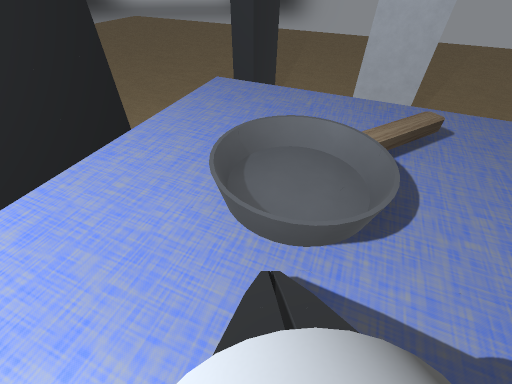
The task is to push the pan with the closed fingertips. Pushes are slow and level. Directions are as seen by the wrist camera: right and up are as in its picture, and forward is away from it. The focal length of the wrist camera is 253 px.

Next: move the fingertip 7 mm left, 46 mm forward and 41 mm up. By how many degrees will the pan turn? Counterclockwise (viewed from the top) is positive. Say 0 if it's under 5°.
-14

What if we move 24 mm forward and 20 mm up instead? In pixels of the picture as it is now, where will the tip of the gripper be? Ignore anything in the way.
(268, 238)

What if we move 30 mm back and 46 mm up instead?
(273, 202)

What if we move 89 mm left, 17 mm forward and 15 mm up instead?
(133, 246)

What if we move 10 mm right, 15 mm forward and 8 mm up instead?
(284, 259)
